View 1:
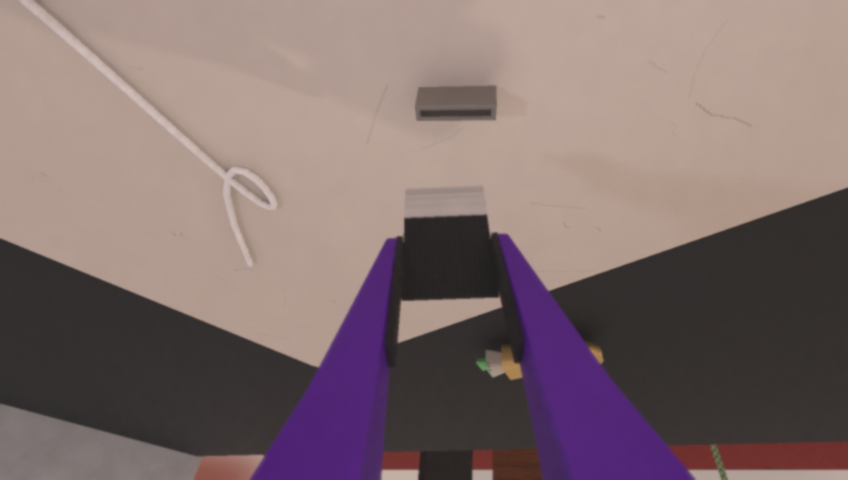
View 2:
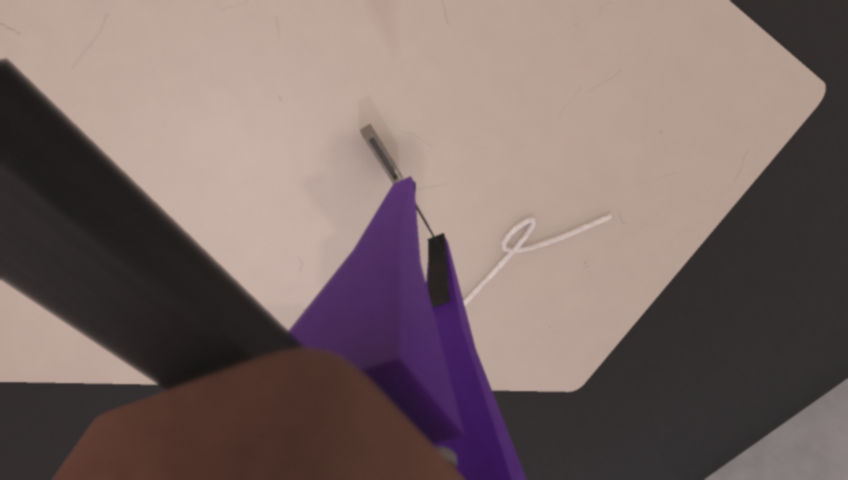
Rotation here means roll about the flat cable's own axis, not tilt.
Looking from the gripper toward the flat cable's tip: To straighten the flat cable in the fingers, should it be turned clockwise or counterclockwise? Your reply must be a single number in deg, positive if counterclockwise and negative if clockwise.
0
